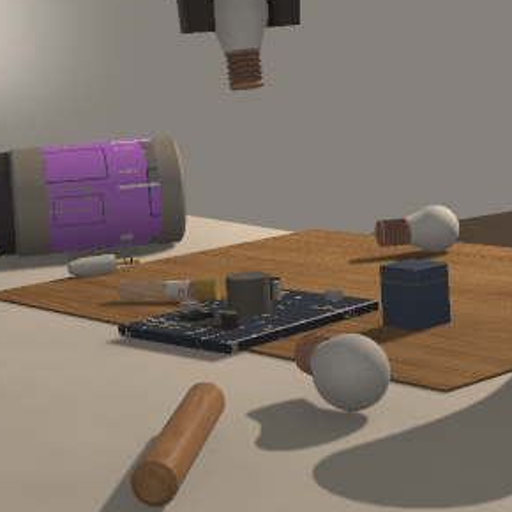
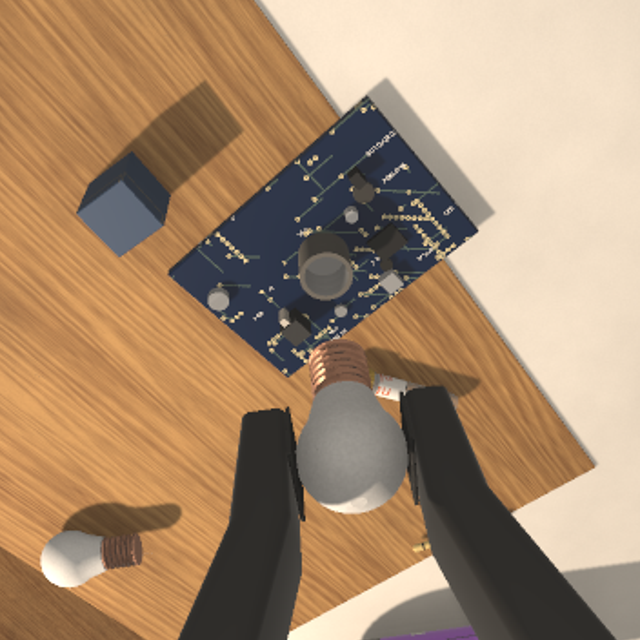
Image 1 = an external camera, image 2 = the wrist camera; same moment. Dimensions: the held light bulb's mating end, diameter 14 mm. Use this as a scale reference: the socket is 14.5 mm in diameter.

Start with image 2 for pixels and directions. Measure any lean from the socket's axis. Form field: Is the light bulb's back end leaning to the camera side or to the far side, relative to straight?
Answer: The back end leans 10° to the far side.
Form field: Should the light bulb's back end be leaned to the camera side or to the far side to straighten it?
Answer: The back end should be leaned 10° to the camera side.
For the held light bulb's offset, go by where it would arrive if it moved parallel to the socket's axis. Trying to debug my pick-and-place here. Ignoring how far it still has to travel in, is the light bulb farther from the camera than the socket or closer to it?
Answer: Closer
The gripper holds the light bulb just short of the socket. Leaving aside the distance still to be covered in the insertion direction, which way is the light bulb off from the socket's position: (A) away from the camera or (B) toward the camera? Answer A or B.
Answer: B
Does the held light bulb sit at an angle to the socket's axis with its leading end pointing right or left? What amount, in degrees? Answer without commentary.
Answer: left, 1 degree
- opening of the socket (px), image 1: (247, 275)
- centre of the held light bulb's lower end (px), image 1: (246, 87)
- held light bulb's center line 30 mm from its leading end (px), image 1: (237, 11)
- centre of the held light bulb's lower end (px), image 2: (337, 358)
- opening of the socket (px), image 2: (326, 276)
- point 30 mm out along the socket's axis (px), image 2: (333, 325)
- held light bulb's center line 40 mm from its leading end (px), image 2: (358, 499)
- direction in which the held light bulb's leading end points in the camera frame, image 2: [-0.12, -0.72, 0.69]
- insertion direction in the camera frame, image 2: [-0.09, -0.59, 0.80]
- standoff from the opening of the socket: 77.2 mm
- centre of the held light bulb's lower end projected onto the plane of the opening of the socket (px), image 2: (317, 218)
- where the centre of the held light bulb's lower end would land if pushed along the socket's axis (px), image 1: (259, 284)
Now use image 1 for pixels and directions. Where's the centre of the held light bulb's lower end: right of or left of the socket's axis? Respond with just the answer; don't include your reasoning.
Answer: right
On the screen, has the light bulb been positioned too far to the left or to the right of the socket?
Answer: It has been positioned too far to the right.
